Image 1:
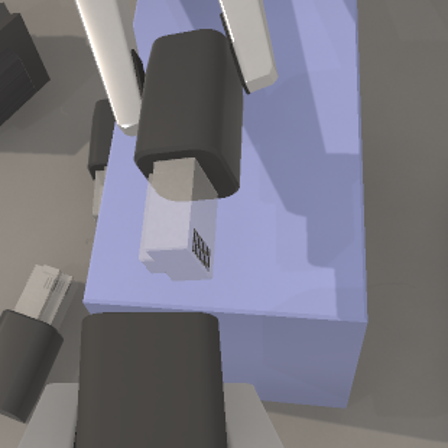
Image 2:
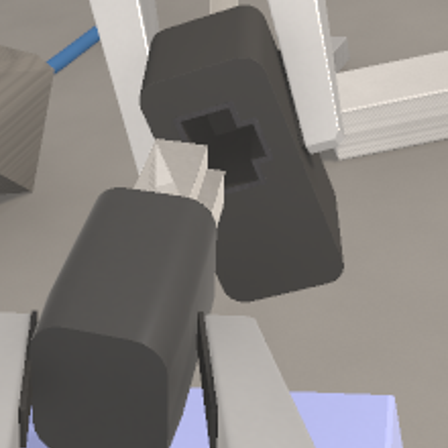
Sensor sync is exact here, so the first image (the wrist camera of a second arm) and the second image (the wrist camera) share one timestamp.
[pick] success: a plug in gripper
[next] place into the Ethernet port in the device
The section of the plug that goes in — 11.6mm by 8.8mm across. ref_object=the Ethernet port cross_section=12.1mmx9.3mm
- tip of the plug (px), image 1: [179, 265]
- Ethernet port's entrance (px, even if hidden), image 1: [156, 349]
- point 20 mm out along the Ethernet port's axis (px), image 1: [154, 225]
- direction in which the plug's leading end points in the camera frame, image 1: [-0.11, 0.83, -0.54]
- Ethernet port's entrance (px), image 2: [220, 151]
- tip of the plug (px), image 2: [181, 180]
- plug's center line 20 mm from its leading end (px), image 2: [144, 278]
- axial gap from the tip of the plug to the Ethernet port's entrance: 11.1 mm
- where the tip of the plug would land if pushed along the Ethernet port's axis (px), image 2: [187, 134]
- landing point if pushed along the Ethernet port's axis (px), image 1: [181, 338]
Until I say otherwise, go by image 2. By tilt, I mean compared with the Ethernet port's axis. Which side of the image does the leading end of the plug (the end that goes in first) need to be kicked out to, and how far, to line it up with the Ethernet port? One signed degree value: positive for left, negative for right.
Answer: 8°
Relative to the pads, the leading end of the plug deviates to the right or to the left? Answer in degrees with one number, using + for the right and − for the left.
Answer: 15
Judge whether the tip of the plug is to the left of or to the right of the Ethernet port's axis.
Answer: left
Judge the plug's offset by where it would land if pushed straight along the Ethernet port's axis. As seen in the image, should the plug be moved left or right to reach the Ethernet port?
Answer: Right
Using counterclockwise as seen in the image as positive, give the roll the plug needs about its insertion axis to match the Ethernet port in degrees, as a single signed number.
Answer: 22
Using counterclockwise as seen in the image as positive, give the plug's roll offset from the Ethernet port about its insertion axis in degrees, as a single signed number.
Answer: -22
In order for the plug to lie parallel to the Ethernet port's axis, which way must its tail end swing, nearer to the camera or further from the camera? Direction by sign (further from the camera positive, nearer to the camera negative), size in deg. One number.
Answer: 1
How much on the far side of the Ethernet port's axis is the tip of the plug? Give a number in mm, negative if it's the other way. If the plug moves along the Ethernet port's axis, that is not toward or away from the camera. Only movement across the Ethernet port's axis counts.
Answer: -2.0
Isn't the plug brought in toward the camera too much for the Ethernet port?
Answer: Yes
